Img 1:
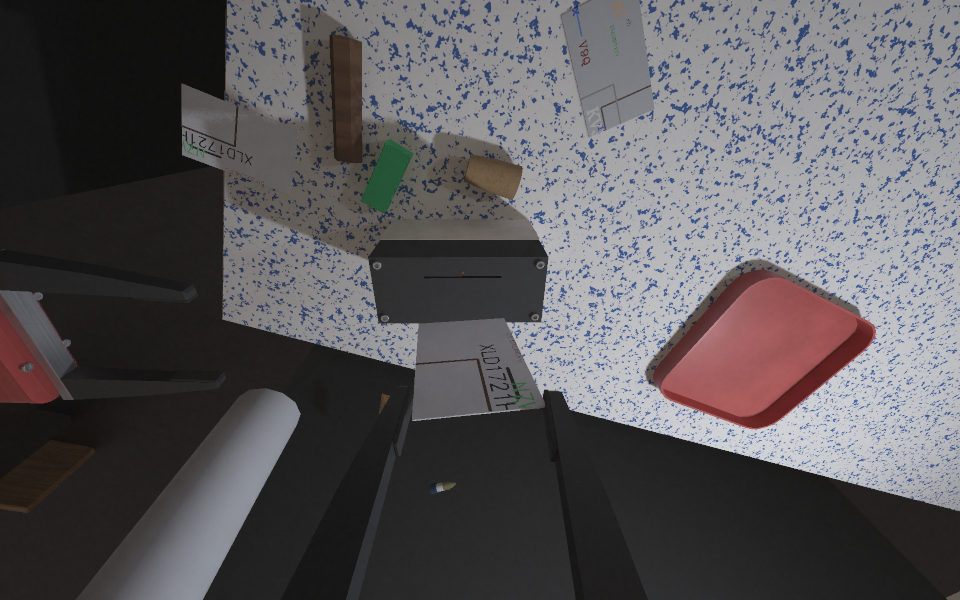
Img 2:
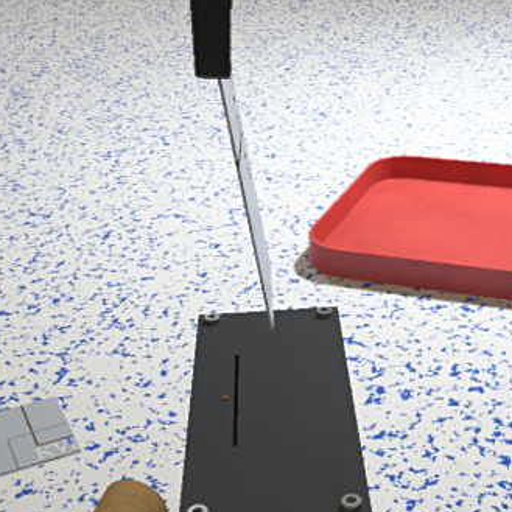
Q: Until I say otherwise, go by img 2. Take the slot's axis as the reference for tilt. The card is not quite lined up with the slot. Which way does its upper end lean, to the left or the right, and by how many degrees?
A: To the left, 6.7°
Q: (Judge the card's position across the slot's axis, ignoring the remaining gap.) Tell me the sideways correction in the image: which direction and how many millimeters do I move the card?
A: Left, 14.0 mm
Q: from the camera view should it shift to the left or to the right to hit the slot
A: to the left
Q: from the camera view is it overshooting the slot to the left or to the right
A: to the right
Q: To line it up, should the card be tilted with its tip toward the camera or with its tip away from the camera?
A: Tilt it 6.6° with its tip away from the camera.
